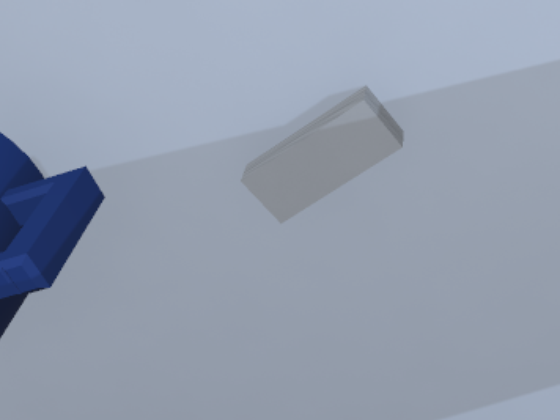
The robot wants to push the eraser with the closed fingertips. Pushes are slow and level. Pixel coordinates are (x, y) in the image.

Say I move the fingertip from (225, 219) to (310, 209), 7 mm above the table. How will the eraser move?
It slides, and turns counterclockwise by about 20° (seen from above).
